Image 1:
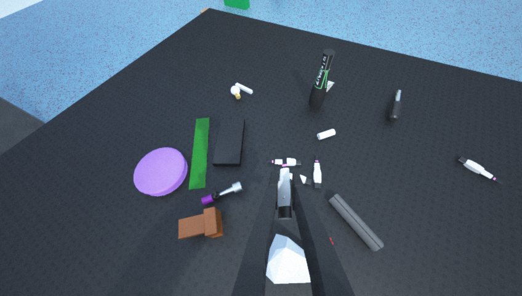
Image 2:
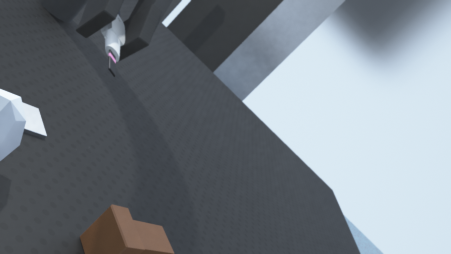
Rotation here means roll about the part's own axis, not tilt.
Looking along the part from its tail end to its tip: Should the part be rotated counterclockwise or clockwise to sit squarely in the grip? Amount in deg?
Clockwise, 20 degrees
